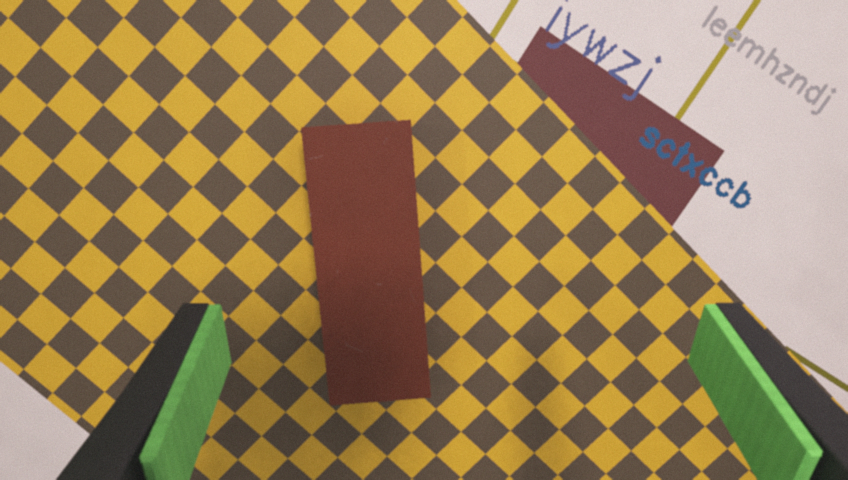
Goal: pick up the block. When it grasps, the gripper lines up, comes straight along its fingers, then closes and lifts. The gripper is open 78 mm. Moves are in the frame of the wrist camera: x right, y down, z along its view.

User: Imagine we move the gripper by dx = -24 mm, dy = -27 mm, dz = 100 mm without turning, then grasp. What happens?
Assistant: It's held firmly, and lifts cleanly.

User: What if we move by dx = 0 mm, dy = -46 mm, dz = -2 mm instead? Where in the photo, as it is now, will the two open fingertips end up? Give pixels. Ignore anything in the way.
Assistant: [222, 47] and [700, 53]

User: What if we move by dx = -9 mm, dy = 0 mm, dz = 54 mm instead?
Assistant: [257, 301] and [566, 300]
